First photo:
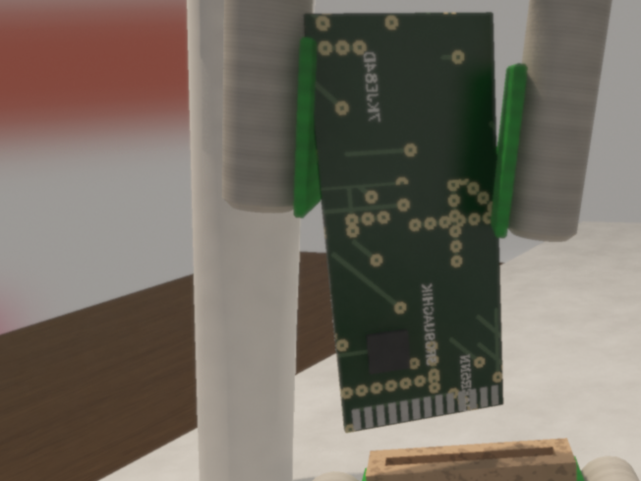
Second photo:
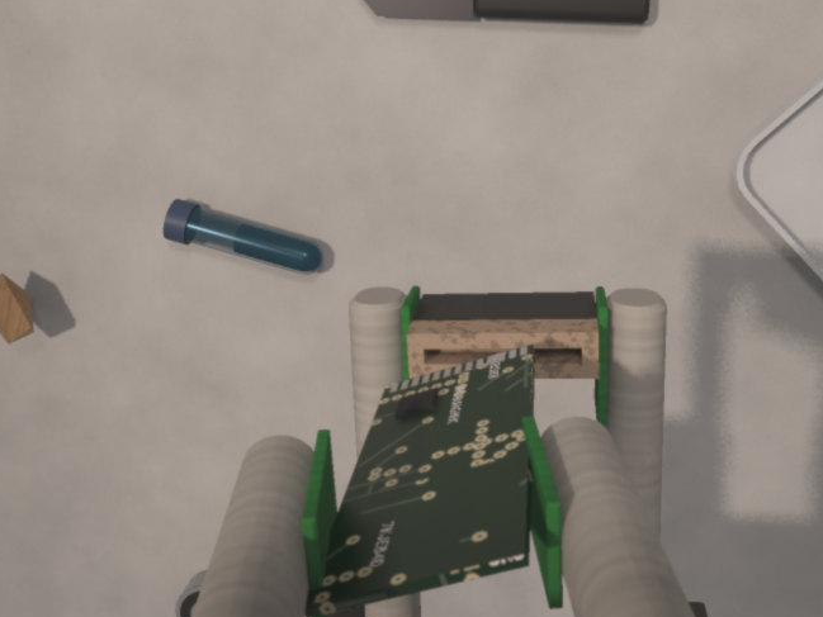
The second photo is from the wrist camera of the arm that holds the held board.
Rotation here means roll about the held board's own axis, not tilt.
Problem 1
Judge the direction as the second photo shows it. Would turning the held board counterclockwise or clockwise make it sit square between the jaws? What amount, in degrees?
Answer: 17° clockwise
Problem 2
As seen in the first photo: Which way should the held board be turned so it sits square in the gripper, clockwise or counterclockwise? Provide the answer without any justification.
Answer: clockwise
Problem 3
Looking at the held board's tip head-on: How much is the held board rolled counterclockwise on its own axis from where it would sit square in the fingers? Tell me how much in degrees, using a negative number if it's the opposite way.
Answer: -17
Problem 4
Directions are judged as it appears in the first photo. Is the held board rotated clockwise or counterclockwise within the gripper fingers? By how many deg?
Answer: 17° counterclockwise
